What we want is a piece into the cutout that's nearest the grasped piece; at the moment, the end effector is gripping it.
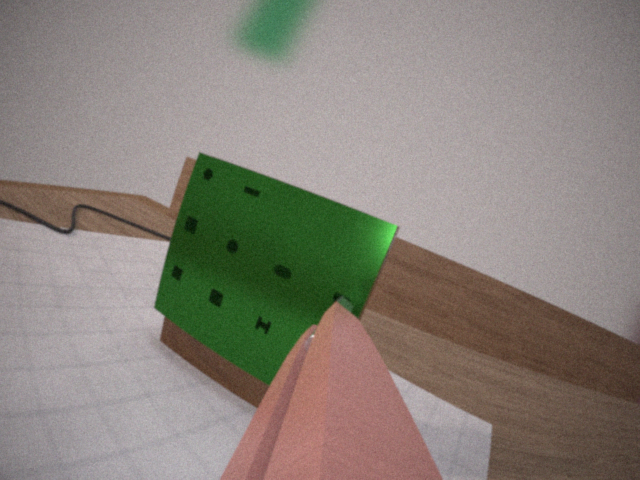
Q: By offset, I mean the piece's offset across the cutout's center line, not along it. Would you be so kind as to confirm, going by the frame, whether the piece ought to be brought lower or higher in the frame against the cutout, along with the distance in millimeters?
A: Higher, 1.9 mm
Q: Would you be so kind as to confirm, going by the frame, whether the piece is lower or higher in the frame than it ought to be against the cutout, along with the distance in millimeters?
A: Lower, 1.9 mm
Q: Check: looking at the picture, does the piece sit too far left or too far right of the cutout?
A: Too far right
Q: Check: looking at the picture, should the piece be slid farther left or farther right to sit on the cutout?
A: Farther left
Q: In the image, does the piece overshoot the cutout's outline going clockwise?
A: Yes.
